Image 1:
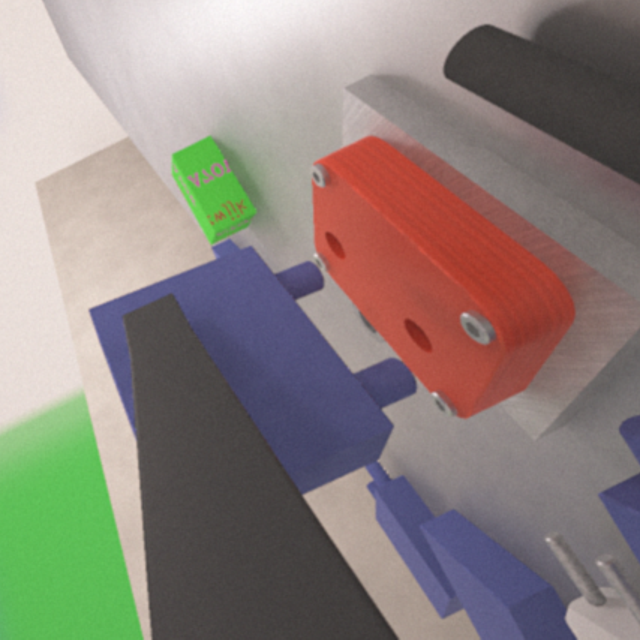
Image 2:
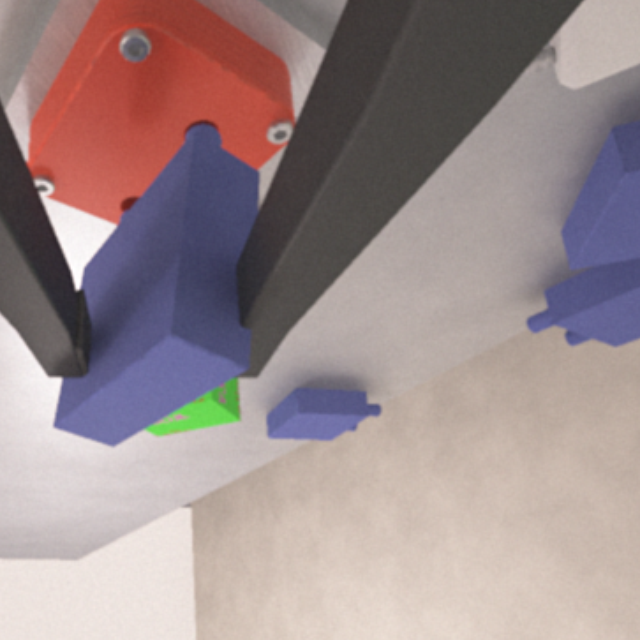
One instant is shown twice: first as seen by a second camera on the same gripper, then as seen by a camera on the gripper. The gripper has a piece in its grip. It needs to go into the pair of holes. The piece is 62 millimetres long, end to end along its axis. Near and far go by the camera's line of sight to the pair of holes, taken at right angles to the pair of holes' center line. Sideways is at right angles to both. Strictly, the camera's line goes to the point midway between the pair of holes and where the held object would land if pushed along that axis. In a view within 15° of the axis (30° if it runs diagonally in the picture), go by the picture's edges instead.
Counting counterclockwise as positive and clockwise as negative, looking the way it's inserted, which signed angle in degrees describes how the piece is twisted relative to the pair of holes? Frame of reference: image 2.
2.3°
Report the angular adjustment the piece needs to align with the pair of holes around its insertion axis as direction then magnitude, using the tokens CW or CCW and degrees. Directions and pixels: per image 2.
CW 2.3
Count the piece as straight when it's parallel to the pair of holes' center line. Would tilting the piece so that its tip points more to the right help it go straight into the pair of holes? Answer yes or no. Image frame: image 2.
no
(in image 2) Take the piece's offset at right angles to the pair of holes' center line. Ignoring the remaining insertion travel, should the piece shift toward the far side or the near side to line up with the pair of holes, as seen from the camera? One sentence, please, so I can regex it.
It should shift toward the far side.
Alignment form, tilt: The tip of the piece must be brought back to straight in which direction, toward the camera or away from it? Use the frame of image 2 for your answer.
The tip must be brought back 5.8° toward the camera.
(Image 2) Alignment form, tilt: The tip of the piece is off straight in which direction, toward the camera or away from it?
The tip is off straight by 5.8° away from the camera.
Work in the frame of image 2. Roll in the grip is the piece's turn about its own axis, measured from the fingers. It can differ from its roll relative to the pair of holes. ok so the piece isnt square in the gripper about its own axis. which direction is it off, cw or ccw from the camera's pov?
cw
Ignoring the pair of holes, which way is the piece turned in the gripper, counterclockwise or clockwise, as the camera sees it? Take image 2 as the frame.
It's turned clockwise in the gripper.
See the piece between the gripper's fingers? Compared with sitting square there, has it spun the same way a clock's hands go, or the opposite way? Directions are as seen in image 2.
It has spun the same way as a clock's hands, by 31.2°.
